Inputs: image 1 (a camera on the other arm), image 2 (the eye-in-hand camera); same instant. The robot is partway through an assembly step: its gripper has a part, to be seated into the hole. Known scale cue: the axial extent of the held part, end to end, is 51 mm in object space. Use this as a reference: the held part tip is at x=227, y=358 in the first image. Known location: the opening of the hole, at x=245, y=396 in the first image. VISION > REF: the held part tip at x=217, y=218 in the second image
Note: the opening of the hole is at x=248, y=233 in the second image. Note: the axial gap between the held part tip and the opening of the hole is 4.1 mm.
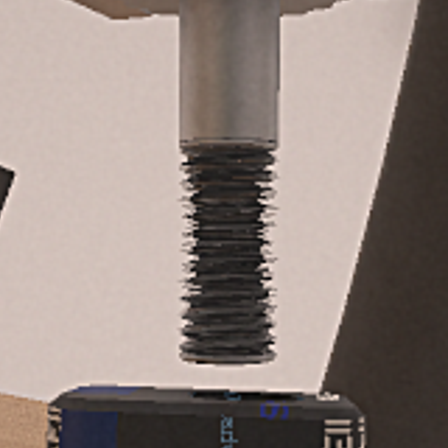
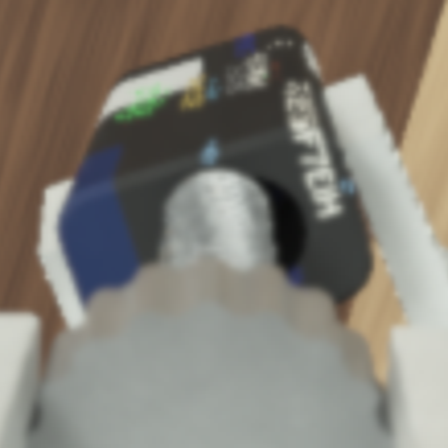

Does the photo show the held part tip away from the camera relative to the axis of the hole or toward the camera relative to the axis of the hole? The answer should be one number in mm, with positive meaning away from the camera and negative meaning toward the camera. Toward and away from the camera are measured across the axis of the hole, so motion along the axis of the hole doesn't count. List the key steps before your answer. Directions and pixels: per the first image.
The first image: tip at x=227, y=358, hole at x=245, y=396
The second image: tip at x=217, y=218, hole at x=248, y=233
Let g be the gap along the axis, d the offset away from the first image's camera, and s the offset to the right in the first image
s ≈ -2.3 mm
In the first image it looks 4.4 mm out along the axis: 1.0 g + 0.08 d = 4.4
In the second image it looks -1.7 mm out along the axis: 0.31 g - 0.91 d - 0.28 s = -1.7
Solving: g = 4.1 mm, d = 4.0 mm
Answer: 4.0

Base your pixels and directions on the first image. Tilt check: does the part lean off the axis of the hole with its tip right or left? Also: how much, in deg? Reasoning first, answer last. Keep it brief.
Tip at x=227, y=358
30 mm back along its center line: x=229, y=103
If it were straight, that would be at x=236, y=107
The difference has a component of 7.0 px left
At about 8.49 px/mm, that's 7.0 / 8.49 = 0.8 mm
Its tail end leans asin(0.8 / 30) = 2° that way, so its tip points right
Answer: 2 deg right

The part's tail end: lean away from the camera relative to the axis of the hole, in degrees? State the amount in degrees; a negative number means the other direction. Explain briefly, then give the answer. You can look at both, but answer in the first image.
If it were straight, the part would be seen about 88° from end-on
It's seen about 83° from end-on
Its tail end leans 88 - 83 = 5° toward the camera, so its tip points away from the camera
Answer: -5
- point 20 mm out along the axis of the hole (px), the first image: x=252, y=222
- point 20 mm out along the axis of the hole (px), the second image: x=249, y=294
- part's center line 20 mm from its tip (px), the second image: x=215, y=297
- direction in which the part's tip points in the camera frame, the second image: [0.00, -0.26, 0.96]
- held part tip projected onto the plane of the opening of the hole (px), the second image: x=218, y=207
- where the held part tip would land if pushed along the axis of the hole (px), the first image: x=226, y=393

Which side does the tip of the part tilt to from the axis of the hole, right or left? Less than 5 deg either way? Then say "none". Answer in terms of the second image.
none

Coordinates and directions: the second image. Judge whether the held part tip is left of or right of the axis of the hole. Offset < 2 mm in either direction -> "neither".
left

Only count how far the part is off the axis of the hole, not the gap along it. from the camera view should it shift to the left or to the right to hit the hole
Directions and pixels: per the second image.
to the right

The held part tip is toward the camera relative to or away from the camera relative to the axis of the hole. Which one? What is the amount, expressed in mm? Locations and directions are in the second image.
3.0 mm toward

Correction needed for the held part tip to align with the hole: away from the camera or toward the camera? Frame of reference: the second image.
away
